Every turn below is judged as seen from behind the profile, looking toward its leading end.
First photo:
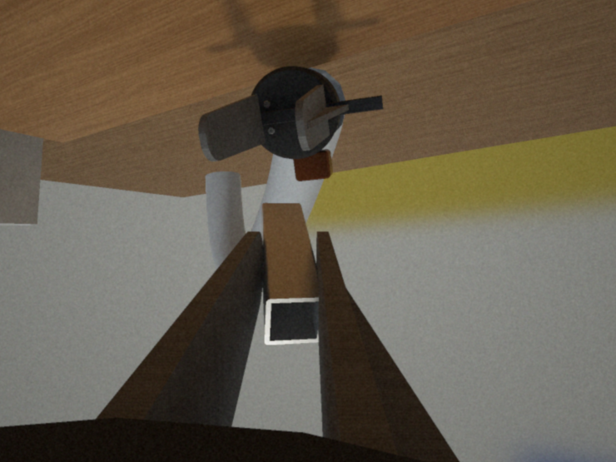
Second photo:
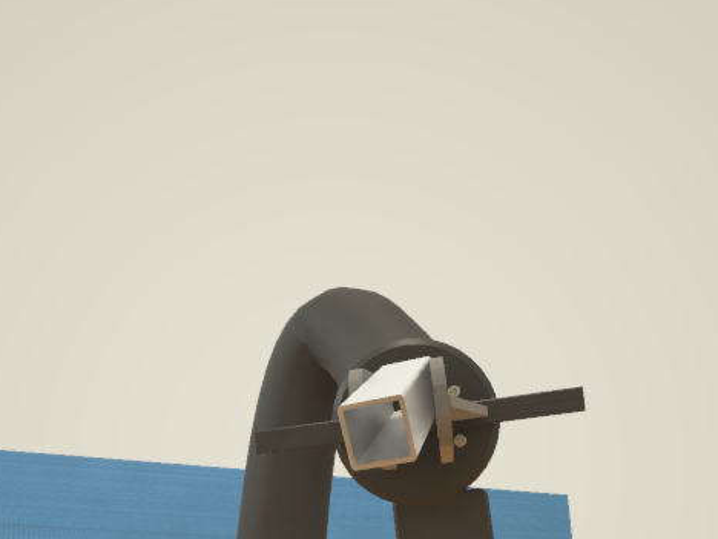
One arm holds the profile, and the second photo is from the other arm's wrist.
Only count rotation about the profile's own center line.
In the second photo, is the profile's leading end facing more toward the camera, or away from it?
Toward
